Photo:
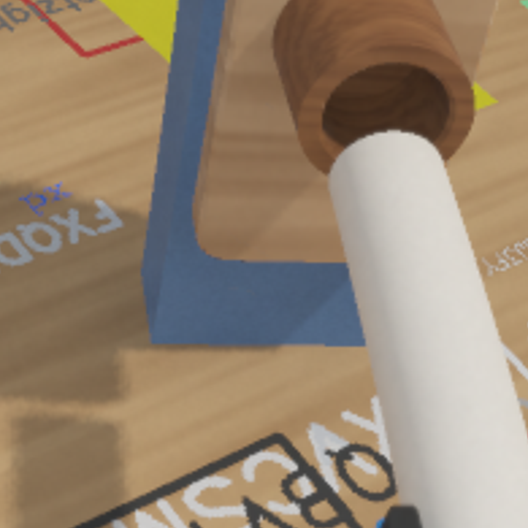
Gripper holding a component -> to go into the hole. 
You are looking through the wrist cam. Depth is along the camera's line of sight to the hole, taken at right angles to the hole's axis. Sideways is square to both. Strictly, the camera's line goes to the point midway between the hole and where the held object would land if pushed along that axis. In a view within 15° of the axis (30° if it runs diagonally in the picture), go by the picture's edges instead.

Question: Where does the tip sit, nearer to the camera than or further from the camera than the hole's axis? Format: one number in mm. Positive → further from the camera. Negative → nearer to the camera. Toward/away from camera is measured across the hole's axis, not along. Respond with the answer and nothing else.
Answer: 5.0
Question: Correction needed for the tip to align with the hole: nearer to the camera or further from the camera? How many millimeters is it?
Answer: nearer, 5.0 mm
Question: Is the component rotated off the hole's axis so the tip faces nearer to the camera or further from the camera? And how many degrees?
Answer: further, 1°
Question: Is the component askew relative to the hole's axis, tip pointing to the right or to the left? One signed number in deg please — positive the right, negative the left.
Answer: 1
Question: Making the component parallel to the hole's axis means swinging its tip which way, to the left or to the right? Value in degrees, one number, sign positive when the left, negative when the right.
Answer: 1
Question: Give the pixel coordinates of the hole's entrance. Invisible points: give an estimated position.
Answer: (387, 118)
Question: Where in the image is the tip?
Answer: (386, 177)
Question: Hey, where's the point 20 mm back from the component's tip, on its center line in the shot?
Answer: (421, 301)
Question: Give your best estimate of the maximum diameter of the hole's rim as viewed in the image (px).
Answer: 130 px
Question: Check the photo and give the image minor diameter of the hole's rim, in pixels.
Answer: 99 px
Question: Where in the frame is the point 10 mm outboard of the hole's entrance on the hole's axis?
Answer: (408, 176)
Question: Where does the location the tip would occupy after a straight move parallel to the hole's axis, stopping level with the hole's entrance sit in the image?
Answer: (378, 155)
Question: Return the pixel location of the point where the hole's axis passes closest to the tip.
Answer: (395, 140)
